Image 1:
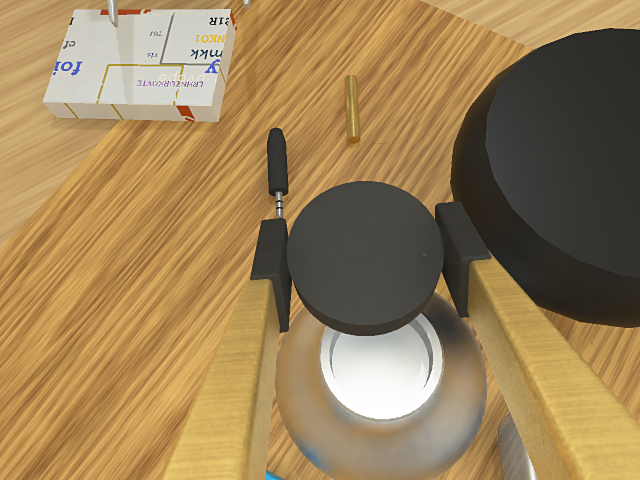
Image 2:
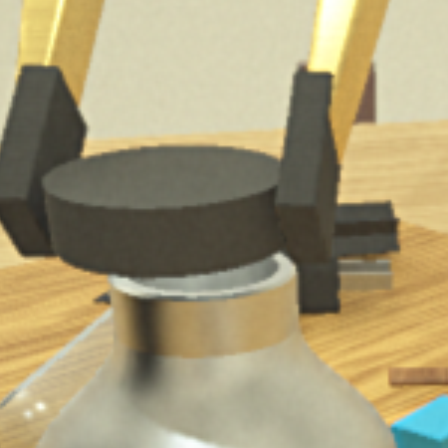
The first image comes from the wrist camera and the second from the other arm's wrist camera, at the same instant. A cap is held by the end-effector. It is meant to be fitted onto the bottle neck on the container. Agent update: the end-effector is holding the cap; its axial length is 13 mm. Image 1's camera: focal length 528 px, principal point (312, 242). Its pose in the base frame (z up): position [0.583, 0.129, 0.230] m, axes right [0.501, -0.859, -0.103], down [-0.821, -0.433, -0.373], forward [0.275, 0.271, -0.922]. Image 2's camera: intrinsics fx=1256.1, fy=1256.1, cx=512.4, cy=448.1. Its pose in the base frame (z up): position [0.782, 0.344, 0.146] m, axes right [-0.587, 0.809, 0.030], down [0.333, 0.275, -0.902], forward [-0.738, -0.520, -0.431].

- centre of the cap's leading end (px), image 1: (364, 264)
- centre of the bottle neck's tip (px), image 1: (380, 355)
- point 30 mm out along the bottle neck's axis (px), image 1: (382, 334)
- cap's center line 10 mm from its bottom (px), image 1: (364, 252)
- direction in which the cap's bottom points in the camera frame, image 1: [0.09, 0.40, 0.91]
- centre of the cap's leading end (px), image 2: (175, 239)
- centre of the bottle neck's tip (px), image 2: (203, 268)
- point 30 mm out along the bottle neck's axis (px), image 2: (191, 126)
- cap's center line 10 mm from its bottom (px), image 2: (169, 188)
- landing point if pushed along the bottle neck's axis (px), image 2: (181, 307)
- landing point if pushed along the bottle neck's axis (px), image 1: (364, 278)

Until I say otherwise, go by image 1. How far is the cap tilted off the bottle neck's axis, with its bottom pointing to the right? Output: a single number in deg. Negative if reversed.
-1

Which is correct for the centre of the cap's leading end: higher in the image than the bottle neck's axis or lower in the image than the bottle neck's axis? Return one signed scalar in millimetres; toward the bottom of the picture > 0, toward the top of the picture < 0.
-25

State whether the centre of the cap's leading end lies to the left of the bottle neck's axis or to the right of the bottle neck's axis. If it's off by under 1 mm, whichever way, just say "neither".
left

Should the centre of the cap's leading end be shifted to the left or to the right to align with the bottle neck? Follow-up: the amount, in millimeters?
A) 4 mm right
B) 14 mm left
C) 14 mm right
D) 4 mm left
A

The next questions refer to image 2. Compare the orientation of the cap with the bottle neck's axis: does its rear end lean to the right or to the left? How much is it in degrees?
1° left
